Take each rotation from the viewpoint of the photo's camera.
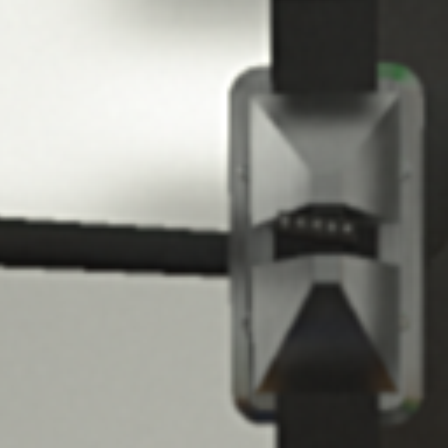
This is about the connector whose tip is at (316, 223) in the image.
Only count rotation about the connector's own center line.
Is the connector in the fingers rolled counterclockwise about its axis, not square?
no
